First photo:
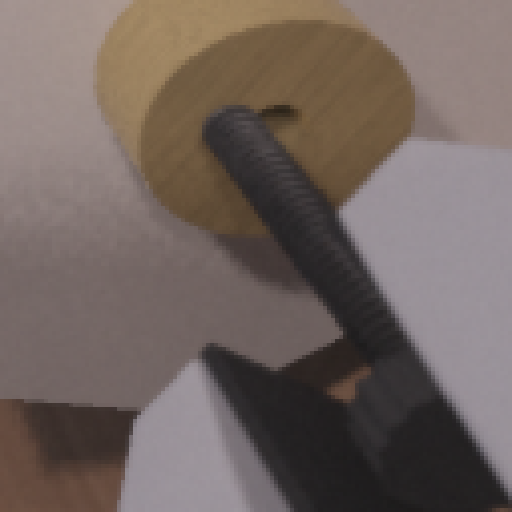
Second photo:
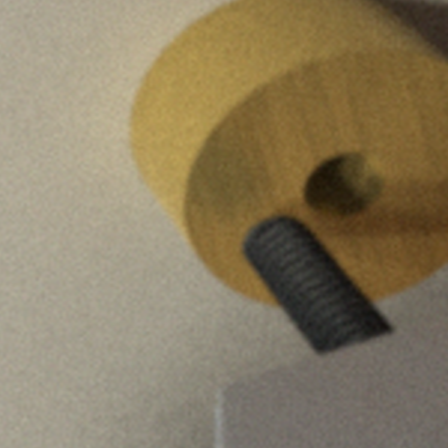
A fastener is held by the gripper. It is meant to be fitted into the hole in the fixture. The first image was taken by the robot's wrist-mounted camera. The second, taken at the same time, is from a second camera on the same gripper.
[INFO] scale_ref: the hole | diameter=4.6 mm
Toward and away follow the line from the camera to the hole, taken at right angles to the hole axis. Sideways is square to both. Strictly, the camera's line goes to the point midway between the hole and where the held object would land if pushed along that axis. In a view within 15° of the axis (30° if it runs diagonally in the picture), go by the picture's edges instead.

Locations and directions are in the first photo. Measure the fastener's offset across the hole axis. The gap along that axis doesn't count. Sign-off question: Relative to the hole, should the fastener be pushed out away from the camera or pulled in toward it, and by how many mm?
Out away from the camera, 4.8 mm

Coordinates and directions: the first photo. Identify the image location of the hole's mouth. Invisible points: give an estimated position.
(275, 132)

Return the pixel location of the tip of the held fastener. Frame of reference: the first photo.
(229, 126)

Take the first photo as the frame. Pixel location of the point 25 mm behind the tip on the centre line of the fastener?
(440, 400)

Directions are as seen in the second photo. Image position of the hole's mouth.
(344, 185)

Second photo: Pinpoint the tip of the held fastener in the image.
(275, 241)

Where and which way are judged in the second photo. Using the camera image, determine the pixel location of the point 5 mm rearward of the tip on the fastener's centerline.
(314, 290)

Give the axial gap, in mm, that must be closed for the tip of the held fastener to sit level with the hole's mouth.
2.6 mm

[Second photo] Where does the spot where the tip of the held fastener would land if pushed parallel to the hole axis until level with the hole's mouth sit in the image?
(255, 216)

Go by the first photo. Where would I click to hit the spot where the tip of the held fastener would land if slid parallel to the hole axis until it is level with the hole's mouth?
(212, 104)
